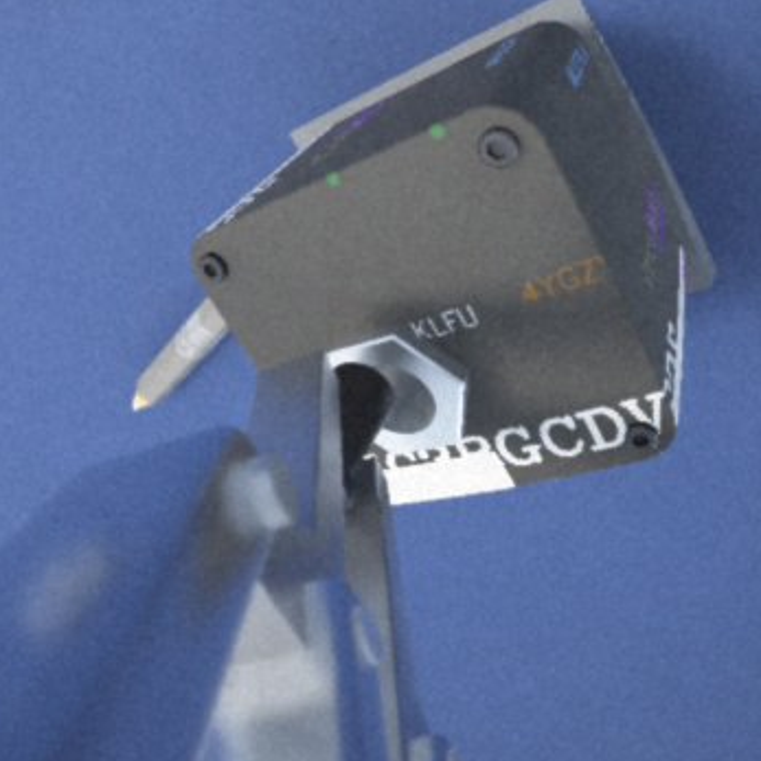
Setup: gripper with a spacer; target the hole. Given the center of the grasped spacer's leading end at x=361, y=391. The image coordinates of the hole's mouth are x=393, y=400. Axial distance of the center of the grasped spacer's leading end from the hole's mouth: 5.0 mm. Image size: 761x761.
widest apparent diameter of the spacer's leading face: 74 px
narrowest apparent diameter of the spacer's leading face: 50 px
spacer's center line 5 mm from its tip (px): x=346, y=413
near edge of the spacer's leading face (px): x=374, y=368
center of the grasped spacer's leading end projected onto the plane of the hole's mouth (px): x=374, y=370
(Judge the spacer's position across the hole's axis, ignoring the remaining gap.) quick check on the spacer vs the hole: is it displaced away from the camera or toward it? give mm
toward the camera, 3.5 mm
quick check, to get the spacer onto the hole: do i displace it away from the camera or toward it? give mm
away from the camera, 3.5 mm
